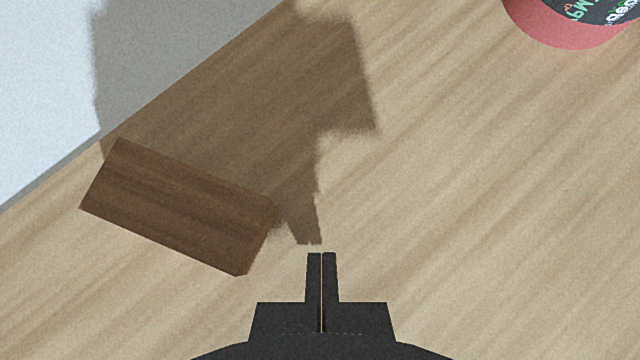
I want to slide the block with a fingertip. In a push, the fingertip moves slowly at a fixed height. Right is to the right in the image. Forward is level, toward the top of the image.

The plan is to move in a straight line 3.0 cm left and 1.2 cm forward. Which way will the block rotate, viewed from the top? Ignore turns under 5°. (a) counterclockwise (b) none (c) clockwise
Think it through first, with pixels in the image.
The push goes from (321, 265) to (230, 226).
In the image, it goes mostly left.
The center of mass is at (187, 208).
The push's line passes through the center of mass.
Pushing left, through the center of mass, slides it with almost no turn.
Answer: b

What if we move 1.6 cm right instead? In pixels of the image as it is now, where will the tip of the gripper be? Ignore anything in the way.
(372, 265)

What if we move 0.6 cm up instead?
(321, 265)

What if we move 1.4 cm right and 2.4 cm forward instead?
(362, 190)

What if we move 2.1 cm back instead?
(321, 335)

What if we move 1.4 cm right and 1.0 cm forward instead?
(365, 235)
